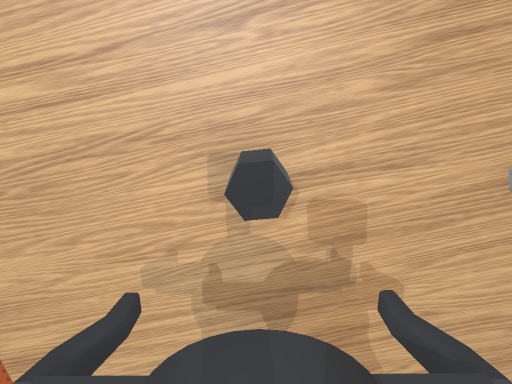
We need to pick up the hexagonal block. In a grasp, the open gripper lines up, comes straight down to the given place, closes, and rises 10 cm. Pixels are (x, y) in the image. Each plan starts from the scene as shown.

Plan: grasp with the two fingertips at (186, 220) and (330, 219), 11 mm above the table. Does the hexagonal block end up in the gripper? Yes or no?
No

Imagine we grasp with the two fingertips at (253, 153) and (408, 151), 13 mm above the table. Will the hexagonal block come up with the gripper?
No

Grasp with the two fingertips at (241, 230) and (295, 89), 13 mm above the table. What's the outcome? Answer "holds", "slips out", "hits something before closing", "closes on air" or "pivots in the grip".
holds

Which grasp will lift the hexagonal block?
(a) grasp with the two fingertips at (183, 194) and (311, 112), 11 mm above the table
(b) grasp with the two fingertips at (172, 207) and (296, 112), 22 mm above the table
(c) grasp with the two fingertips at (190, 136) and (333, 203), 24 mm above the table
(c)

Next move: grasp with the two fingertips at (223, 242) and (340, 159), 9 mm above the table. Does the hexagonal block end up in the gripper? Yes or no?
No

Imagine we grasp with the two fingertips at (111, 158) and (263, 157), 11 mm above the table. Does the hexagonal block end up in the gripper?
No.

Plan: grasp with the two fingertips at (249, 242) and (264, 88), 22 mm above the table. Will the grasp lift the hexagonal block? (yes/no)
yes

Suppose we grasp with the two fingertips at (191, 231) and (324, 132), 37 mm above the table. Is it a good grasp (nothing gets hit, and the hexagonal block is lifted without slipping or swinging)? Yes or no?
Yes

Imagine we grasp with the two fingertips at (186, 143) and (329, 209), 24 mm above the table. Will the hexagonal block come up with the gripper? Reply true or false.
true

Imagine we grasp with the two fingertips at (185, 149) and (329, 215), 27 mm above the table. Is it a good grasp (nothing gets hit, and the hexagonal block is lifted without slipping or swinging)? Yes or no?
Yes
